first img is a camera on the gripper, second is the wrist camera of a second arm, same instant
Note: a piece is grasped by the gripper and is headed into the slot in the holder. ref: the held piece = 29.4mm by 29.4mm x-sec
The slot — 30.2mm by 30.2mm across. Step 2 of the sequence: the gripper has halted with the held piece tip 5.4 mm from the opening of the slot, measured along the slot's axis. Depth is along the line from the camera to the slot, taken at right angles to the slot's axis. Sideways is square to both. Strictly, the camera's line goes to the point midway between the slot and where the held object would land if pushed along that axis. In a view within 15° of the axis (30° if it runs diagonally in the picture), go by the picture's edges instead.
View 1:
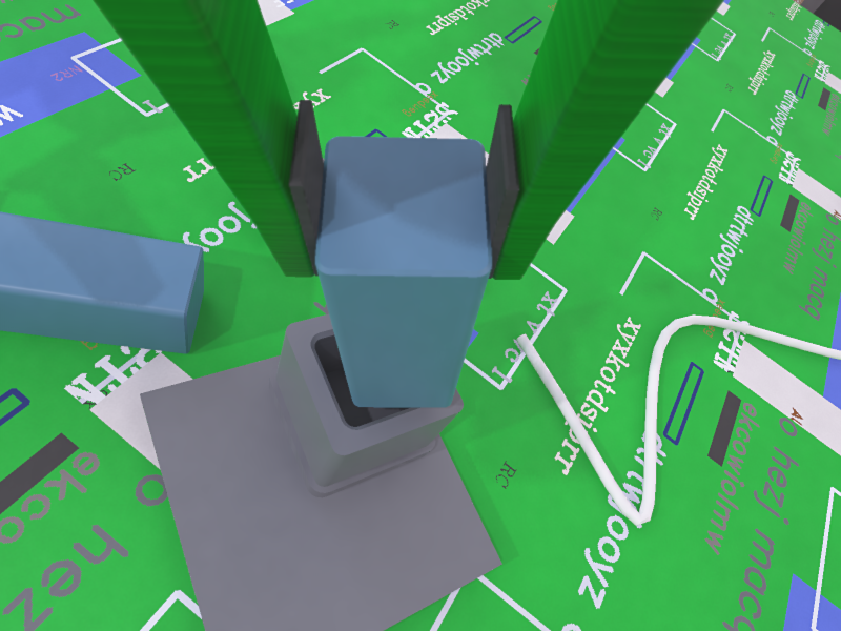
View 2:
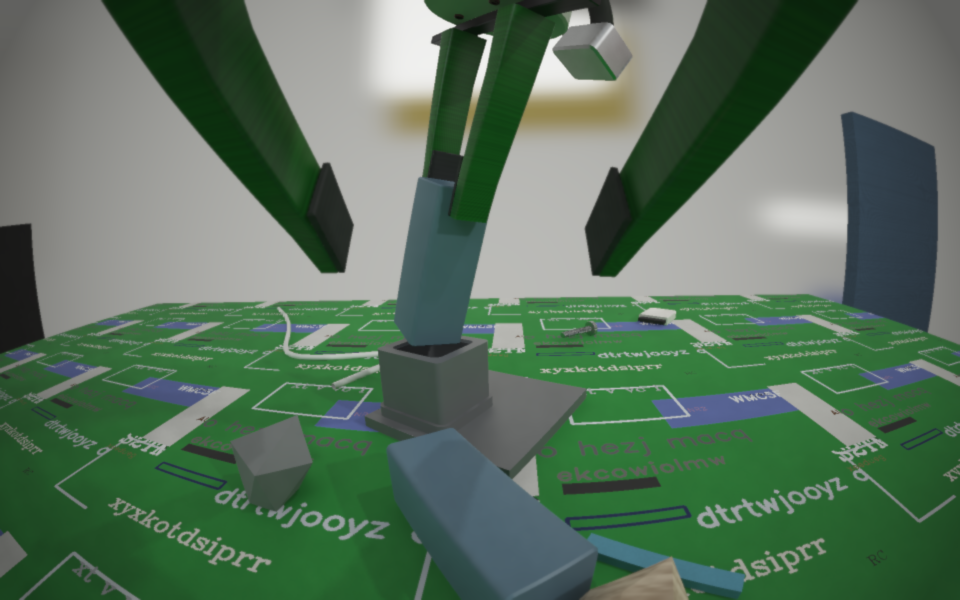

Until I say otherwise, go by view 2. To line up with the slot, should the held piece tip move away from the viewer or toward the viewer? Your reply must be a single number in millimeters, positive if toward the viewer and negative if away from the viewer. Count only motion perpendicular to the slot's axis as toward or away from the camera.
+6.2
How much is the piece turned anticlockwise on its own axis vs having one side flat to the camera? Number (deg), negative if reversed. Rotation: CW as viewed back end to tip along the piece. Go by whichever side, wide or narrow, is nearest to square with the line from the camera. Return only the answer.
+28
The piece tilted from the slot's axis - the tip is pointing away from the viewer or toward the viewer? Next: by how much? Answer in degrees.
away, 12 degrees
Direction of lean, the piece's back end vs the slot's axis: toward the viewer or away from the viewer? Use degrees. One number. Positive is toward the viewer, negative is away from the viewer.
+12
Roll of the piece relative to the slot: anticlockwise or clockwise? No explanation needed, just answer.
clockwise
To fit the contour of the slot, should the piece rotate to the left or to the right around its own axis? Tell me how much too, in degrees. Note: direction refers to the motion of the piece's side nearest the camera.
right, 25 degrees
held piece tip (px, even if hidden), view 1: x=402, y=360
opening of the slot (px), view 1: x=376, y=367
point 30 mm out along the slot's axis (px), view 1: x=402, y=318
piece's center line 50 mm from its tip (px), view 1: x=403, y=282
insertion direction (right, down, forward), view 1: [-0.30, 0.51, 0.81]
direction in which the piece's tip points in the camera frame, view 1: [-0.03, 0.42, 0.91]
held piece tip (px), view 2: x=426, y=332
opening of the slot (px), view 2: x=433, y=344
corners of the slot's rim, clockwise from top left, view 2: x=393, y=347, x=430, y=334, x=472, y=341, x=436, y=357
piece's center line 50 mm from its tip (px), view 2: x=442, y=243
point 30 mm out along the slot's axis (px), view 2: x=429, y=289
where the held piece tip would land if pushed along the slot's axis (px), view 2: x=426, y=341
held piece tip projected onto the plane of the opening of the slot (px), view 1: x=398, y=368
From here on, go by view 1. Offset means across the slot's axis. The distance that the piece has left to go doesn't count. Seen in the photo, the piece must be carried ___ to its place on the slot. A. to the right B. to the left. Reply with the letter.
B
